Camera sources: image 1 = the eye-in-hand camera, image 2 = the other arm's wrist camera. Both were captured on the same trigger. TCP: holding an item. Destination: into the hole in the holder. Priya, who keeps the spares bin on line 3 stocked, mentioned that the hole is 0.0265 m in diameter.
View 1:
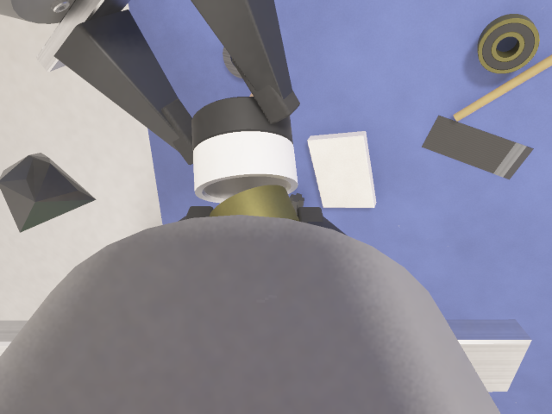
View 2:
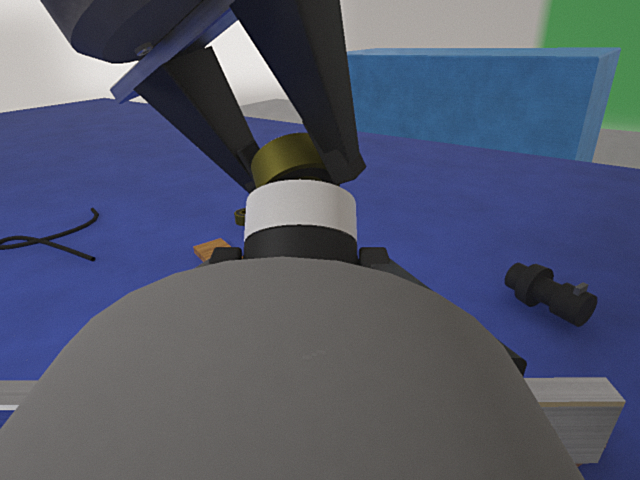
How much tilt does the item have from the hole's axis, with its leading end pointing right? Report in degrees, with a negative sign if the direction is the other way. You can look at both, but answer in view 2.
16

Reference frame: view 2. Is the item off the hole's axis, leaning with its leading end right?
Yes

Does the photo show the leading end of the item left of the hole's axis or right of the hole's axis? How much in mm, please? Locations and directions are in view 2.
0.2 mm left

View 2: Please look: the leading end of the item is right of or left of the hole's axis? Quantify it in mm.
0.2 mm left

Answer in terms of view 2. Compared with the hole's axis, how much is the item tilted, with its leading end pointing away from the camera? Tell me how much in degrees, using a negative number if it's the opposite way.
-7

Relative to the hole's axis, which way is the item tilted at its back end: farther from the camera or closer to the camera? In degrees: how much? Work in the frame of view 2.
7° farther
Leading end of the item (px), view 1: [248, 206]
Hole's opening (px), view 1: [247, 190]
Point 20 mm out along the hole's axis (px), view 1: [252, 253]
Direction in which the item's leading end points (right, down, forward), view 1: [-0.36, -0.88, 0.32]
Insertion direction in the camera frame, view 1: [-0.10, -0.97, 0.23]
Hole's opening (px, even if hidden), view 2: [301, 205]
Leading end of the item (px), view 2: [300, 190]
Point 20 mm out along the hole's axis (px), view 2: [302, 148]
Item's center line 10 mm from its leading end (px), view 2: [292, 164]
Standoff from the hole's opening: 5.1 mm
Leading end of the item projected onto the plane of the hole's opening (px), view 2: [300, 205]
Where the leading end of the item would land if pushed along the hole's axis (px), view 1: [247, 190]
